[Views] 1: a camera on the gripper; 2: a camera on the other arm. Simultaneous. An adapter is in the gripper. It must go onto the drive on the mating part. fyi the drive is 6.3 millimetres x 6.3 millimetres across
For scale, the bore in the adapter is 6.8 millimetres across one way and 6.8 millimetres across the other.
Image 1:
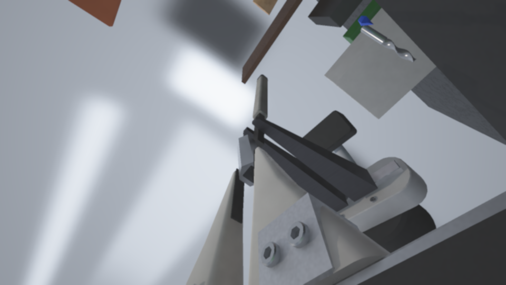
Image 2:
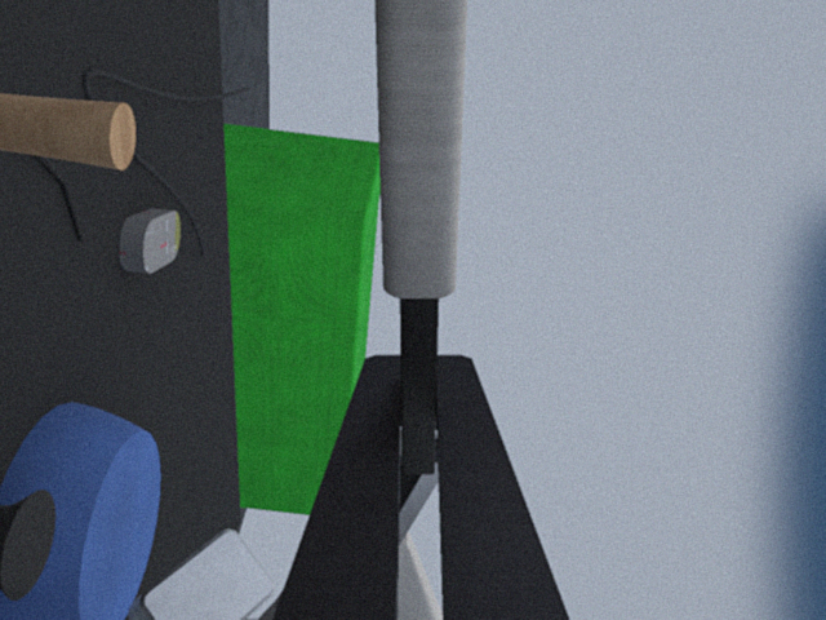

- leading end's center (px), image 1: (245, 143)
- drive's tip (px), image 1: (258, 144)
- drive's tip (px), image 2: (418, 462)
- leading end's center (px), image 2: (423, 447)
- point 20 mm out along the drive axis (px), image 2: (417, 526)
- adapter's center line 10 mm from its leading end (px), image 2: (407, 474)
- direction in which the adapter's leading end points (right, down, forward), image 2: [0.33, -0.71, -0.62]
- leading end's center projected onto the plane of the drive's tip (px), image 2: (423, 425)
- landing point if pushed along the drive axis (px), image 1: (246, 138)
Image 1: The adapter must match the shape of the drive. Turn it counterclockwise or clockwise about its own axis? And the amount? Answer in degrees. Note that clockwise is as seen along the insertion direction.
1 degree counterclockwise
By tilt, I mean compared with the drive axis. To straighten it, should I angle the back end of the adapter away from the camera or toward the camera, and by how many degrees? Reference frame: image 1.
Away from the camera, 18 degrees
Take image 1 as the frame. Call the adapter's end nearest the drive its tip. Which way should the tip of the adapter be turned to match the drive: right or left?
Right
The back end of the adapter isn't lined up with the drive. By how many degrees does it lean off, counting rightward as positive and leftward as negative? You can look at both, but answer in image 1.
+7°
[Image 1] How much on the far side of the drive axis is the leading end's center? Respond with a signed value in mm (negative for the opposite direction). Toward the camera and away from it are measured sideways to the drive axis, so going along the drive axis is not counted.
-4.5
